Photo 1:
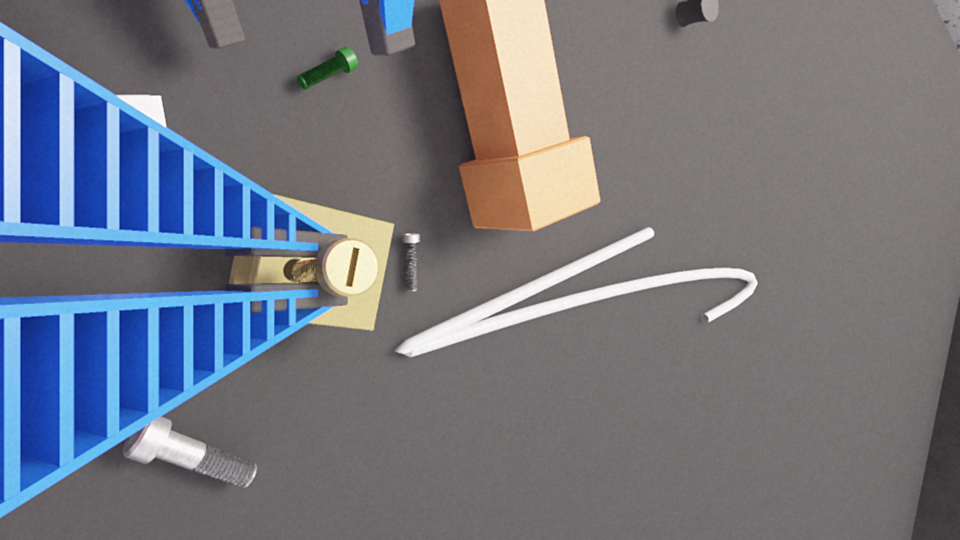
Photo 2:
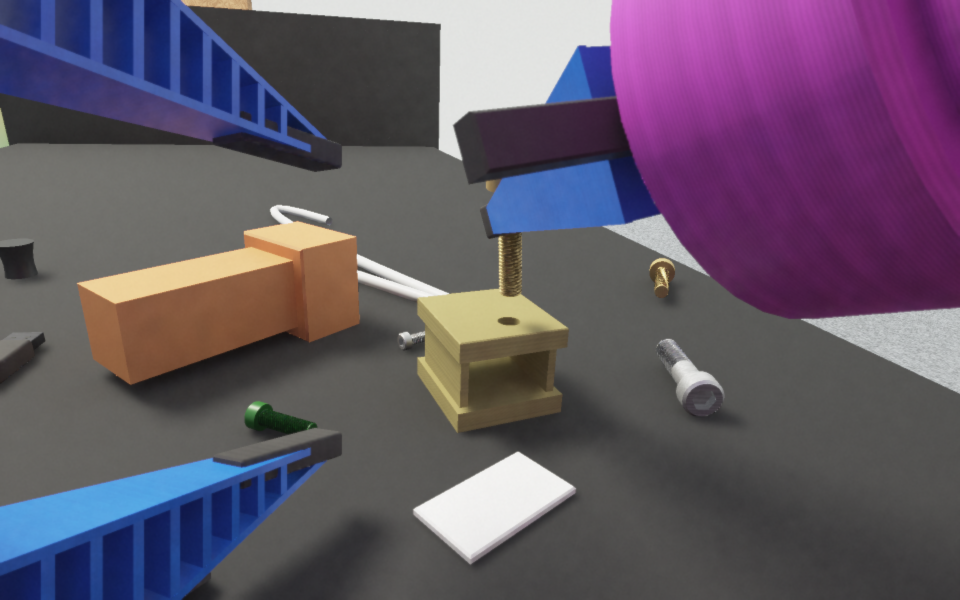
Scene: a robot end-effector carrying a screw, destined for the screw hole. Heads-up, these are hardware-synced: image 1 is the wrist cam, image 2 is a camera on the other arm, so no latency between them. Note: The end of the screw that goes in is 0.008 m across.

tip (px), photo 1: (304, 271)
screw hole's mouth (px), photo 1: (295, 270)
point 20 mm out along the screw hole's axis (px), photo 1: (315, 276)
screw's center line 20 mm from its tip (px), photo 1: (322, 270)
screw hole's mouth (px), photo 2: (508, 321)
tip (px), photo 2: (510, 292)
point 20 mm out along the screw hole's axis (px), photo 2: (512, 267)
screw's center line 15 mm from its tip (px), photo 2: (510, 252)
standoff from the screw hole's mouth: 11.3 mm
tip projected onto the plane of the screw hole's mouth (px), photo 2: (508, 322)
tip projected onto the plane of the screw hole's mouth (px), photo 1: (293, 268)

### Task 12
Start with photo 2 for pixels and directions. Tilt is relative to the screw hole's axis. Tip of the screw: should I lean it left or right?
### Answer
Left.

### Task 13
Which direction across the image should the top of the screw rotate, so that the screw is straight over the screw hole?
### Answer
Right

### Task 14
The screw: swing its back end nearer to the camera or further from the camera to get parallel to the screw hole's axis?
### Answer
further

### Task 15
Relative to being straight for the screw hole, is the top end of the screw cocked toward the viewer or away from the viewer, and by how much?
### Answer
Toward the viewer, 7°
